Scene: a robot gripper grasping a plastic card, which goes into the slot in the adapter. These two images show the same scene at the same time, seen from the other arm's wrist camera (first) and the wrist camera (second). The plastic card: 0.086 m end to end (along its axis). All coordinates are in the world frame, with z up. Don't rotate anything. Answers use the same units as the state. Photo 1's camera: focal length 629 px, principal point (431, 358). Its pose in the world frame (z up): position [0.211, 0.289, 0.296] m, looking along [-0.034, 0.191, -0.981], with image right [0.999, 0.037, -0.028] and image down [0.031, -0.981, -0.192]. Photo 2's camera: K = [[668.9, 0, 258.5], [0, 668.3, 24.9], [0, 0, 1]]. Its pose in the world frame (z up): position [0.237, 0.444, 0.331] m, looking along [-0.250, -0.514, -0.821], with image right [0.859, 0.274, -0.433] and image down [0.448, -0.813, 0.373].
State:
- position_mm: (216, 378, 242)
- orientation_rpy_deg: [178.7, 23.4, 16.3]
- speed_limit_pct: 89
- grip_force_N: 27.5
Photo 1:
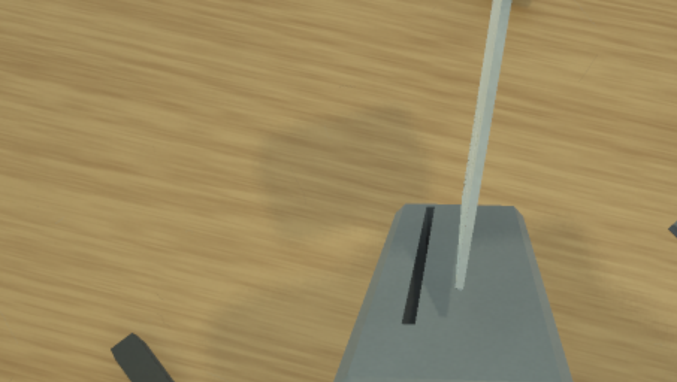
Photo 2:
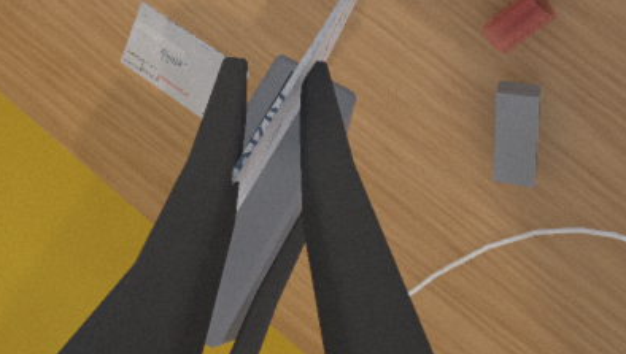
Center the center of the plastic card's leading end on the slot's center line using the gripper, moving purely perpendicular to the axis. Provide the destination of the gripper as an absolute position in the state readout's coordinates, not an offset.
(210, 379, 240)
